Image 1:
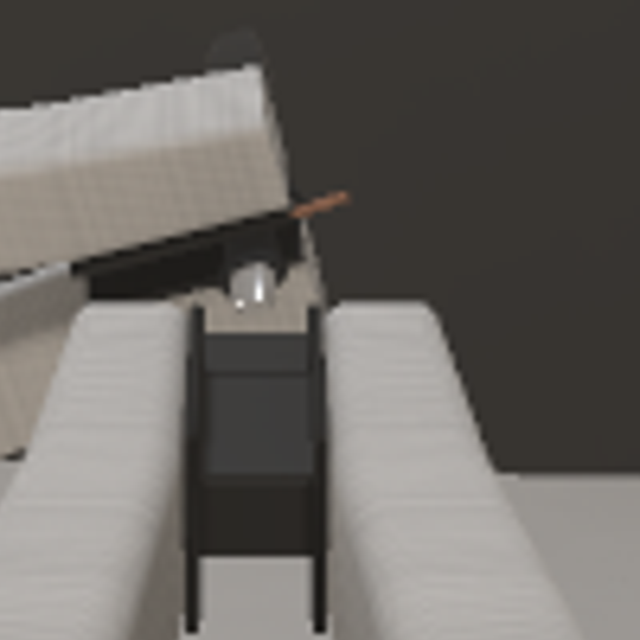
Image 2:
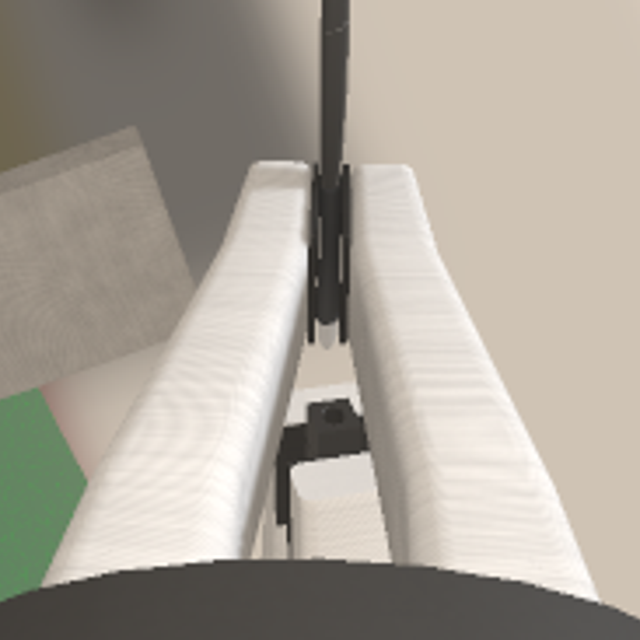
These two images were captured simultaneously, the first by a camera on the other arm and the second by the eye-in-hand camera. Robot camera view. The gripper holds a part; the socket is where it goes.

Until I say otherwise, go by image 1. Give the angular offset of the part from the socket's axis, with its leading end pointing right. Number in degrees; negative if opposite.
2.1
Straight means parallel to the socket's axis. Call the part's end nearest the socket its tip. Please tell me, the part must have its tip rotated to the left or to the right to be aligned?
To the left.
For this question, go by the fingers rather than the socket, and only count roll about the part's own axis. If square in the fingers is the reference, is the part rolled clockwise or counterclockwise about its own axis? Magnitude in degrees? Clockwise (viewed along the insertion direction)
Can't tell exactly from this view: probably between 11.0° clockwise and 21.0° counterclockwise. A closer look or another angle would help.
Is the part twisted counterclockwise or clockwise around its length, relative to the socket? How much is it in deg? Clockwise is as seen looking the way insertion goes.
Unclear from this view: somewhere between 34.0° clockwise and 1.0° clockwise. I'd look again from closer, or from another side.
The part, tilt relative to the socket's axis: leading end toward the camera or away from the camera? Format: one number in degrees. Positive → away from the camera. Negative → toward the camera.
0.8
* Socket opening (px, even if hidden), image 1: [255, 370]
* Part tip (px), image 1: [255, 308]
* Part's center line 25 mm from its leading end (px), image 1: [246, 195]
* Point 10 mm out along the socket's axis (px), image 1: [255, 317]
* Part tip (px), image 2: [326, 344]
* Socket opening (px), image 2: [333, 415]
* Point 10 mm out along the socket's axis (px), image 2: [333, 364]
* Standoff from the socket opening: 14.0 mm
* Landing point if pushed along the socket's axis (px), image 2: [327, 416]
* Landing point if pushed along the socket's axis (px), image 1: [255, 381]
